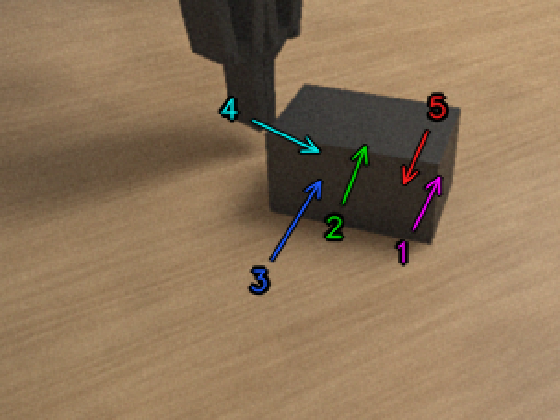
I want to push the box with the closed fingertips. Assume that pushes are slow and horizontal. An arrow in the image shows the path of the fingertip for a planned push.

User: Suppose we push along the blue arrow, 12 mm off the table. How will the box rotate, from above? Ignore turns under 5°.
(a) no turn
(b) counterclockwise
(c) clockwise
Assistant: c
